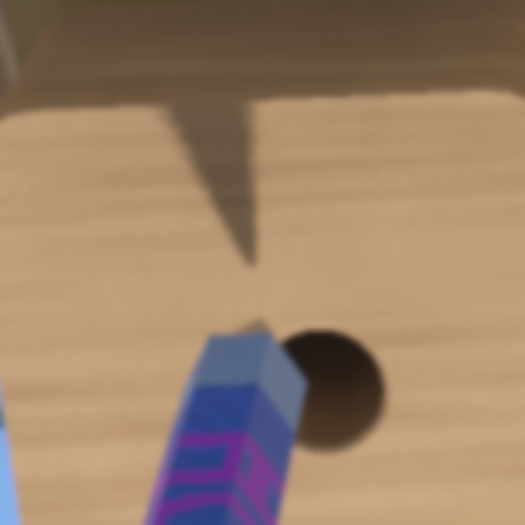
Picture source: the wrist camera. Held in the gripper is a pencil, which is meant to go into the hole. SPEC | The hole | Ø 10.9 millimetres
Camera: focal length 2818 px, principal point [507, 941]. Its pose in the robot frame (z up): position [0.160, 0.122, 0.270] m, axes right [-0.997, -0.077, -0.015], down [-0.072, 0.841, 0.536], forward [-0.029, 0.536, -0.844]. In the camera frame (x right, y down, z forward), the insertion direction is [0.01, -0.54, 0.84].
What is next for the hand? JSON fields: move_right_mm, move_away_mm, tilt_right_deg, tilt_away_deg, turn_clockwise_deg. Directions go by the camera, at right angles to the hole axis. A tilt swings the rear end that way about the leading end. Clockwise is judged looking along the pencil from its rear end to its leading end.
{"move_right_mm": 6.3, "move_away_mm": 5.9, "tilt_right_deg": 0, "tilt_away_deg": 0, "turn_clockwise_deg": 0}

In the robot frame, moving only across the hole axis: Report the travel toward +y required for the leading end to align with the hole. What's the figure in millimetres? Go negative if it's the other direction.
+6.9

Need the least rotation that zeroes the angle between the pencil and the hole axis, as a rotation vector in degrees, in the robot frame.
[0, 0, 0]

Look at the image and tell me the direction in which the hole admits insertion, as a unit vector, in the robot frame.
[0.00, 0.00, -1.00]

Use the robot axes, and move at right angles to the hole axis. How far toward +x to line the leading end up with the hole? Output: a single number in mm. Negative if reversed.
-5.2

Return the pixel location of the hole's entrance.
[321, 390]

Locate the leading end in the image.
[260, 324]

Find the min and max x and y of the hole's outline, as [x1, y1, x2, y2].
[259, 330, 384, 448]

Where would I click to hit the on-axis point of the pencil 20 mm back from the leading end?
[237, 414]

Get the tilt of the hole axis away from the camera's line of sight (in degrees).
22

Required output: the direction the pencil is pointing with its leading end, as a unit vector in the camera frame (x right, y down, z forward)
[0.01, -0.54, 0.84]

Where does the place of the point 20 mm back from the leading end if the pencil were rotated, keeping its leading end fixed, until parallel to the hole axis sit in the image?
[237, 414]

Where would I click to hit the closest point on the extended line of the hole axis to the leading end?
[318, 406]

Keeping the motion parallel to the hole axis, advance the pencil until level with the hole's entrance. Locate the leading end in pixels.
[264, 309]

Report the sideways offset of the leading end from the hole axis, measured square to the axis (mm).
8.6
